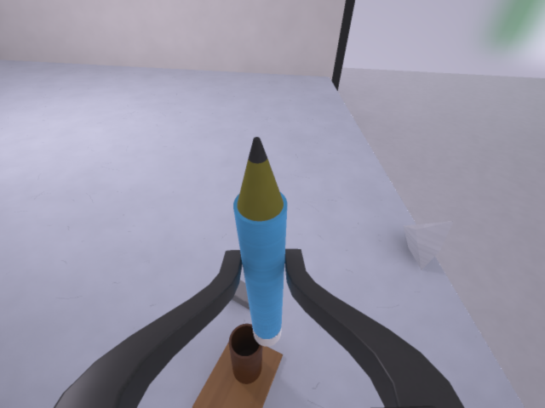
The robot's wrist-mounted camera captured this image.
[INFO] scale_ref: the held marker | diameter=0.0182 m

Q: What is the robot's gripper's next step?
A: Tilt the held marker's tail end 3° right and 5° away from the camera, pivoting on its leading end. Move the held marker 14 mm left and 2 mm toward the camera. Then slide it straight in.
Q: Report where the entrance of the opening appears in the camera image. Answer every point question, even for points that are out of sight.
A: (245, 340)
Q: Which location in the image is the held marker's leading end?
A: (267, 332)
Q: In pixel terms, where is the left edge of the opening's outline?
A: (231, 340)
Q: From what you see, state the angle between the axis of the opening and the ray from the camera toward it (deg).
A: 23°
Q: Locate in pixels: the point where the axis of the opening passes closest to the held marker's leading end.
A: (245, 335)
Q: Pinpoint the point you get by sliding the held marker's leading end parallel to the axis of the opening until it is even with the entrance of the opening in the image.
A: (267, 336)
